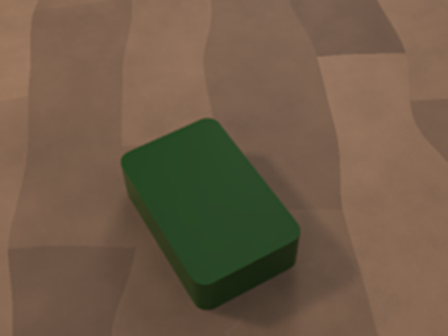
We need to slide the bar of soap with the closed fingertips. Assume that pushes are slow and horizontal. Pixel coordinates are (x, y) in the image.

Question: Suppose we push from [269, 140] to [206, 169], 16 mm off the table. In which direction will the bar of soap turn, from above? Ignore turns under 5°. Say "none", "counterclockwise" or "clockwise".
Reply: counterclockwise
